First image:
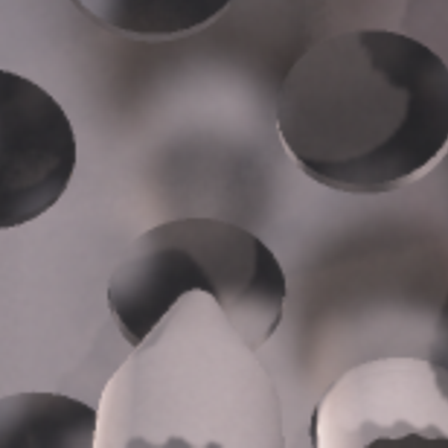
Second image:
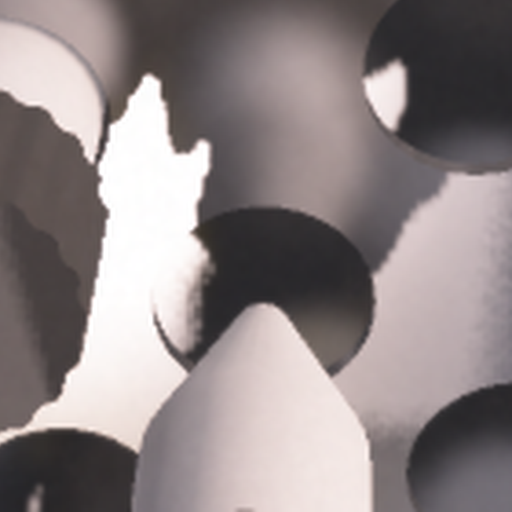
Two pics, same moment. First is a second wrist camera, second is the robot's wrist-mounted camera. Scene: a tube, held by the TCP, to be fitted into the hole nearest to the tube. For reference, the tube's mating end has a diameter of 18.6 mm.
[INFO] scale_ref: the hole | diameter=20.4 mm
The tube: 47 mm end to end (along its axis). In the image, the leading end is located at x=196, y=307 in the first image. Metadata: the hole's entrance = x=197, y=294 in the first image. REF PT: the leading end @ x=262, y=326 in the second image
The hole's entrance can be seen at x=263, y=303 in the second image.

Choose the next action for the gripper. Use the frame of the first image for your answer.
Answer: It's lined up and straight, so guide it straight in.
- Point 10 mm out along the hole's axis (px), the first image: x=193, y=356
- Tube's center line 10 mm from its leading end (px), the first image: x=193, y=370
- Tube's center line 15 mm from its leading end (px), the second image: x=255, y=448
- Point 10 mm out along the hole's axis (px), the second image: x=259, y=379
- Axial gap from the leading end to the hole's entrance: 3 mm
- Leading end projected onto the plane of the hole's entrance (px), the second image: x=263, y=307
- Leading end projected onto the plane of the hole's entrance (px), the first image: x=197, y=292
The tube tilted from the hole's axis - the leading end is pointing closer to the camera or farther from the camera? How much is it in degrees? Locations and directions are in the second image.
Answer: 0°
